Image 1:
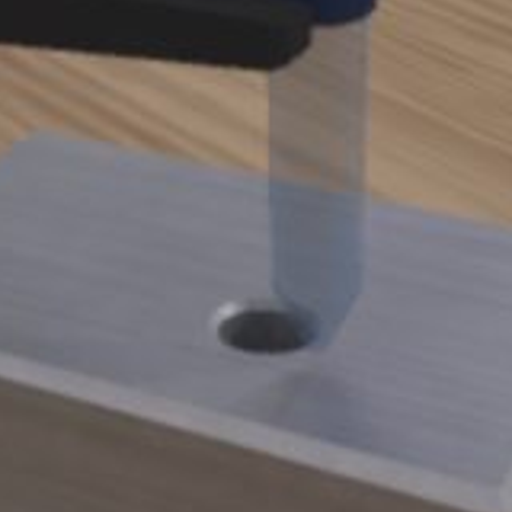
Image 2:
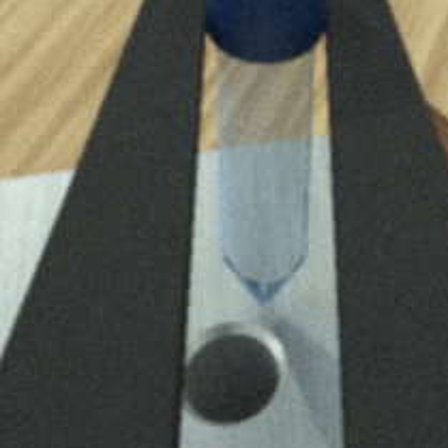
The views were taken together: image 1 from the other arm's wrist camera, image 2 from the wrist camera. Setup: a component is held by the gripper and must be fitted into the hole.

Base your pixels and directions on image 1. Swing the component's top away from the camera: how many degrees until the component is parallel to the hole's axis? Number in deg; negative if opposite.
6.6
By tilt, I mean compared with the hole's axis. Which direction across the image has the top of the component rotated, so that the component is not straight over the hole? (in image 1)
Left
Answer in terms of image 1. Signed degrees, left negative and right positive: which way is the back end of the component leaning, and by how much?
-2.0°
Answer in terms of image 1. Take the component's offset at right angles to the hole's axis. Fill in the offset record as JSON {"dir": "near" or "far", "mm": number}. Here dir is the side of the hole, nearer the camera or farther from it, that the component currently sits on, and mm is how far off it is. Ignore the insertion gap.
{"dir": "near", "mm": 8}
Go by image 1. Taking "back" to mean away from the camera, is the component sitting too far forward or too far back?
too far forward
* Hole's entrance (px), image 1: (265,325)
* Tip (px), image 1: (316,346)
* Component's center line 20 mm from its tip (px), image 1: (316,197)
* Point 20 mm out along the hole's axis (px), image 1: (269,173)
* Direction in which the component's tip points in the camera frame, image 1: [0.06, 0.89, 0.45]
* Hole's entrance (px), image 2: (230,372)
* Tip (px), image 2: (263,295)
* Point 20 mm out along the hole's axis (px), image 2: (206,263)
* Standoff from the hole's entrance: 2 mm
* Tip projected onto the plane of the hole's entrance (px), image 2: (265,304)
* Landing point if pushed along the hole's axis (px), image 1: (316,360)
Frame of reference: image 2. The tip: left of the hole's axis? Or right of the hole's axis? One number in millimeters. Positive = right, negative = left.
6
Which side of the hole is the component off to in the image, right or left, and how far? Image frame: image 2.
Right, 6 mm
